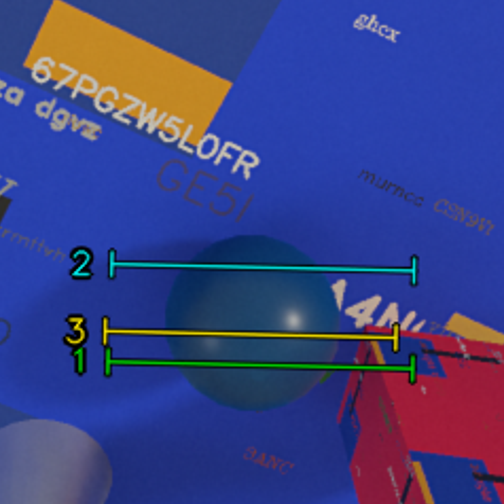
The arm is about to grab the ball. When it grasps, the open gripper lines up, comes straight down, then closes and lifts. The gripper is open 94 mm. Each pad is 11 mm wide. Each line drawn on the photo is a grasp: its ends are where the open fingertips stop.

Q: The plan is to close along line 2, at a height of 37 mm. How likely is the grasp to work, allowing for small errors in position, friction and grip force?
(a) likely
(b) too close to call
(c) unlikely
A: c
